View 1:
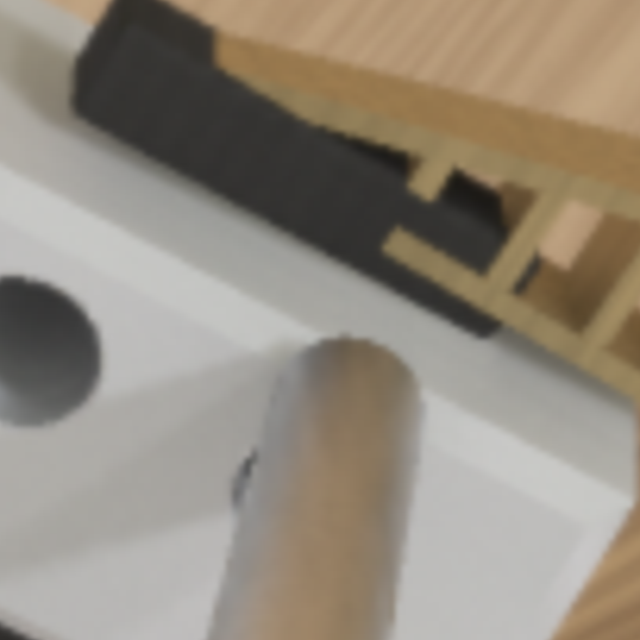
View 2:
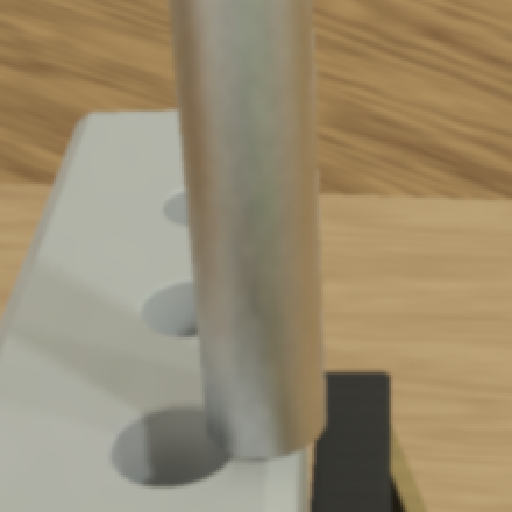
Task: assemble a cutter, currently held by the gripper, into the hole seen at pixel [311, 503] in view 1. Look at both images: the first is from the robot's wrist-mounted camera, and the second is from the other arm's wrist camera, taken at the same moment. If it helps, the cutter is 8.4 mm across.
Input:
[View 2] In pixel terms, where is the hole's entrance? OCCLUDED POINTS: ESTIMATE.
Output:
(173, 443)
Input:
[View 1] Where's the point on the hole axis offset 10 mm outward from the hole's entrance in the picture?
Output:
(293, 580)
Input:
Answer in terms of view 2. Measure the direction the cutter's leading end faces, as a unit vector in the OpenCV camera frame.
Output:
[0.00, 0.88, 0.47]
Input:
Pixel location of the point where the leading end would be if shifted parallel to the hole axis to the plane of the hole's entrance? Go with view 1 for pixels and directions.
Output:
(350, 402)
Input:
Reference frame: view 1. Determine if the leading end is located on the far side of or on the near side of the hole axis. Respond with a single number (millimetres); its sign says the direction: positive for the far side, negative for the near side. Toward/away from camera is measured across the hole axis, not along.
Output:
-6
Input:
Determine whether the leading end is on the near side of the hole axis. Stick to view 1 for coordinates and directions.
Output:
Yes
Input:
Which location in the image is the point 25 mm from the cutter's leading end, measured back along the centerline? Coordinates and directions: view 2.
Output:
(246, 102)
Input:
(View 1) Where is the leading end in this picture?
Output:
(349, 403)
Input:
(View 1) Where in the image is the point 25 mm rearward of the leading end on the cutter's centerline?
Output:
(307, 601)
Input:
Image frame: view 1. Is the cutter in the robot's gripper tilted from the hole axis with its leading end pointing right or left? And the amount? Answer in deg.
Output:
0°
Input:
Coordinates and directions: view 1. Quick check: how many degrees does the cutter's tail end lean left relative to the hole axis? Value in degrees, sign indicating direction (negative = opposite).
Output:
0
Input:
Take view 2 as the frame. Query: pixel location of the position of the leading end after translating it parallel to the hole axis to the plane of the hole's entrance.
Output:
(267, 430)
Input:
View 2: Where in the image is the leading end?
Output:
(267, 429)
